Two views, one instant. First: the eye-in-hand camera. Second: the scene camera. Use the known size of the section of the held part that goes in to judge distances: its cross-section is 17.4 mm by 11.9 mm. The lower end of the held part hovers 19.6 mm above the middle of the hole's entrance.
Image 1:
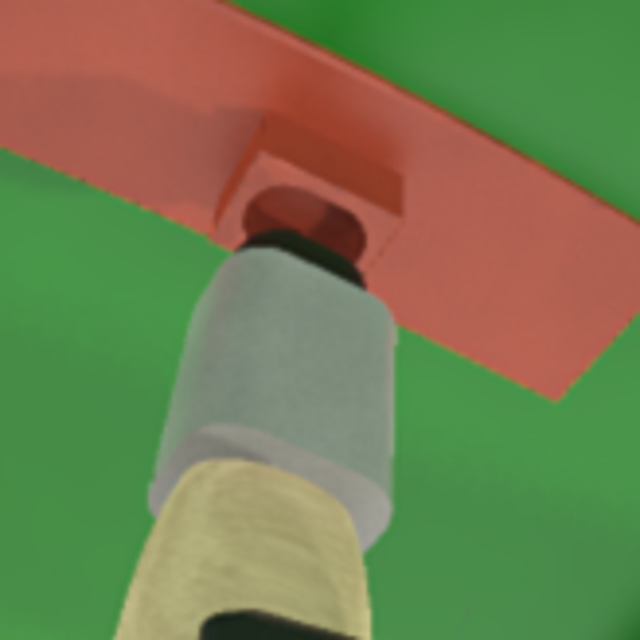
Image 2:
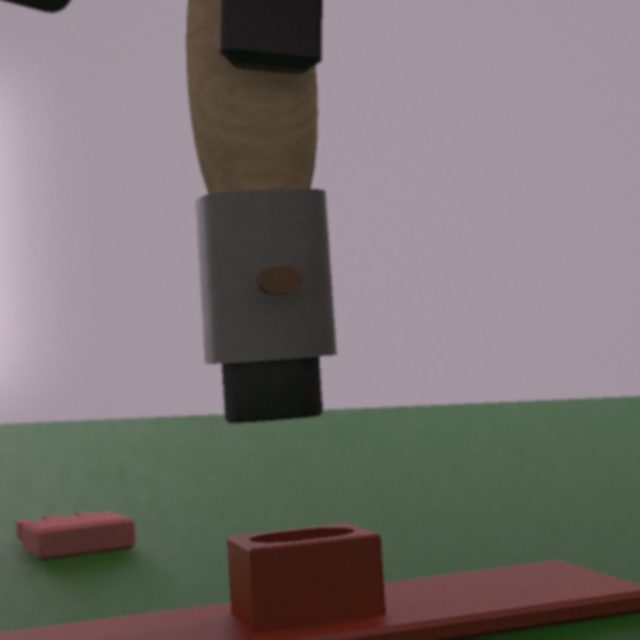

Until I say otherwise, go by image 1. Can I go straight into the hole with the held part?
No. Move the held part 6 mm further from the camera. Then guide it straight in.
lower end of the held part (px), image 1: [299, 276]
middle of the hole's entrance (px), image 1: [304, 231]
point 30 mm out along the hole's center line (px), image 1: [288, 365]
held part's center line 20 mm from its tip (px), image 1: [285, 380]
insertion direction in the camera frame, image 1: [0.10, -0.72, 0.68]
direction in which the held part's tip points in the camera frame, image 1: [0.11, -0.72, 0.68]
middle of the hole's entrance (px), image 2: [302, 534]
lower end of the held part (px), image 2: [274, 418]
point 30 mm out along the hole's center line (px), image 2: [291, 358]
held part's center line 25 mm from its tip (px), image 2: [265, 276]
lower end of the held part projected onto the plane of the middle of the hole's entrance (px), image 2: [281, 532]
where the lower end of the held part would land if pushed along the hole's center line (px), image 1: [309, 196]
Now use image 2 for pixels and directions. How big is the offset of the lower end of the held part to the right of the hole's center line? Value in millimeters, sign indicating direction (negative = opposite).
-4
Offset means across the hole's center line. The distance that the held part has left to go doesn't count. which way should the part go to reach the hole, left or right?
right
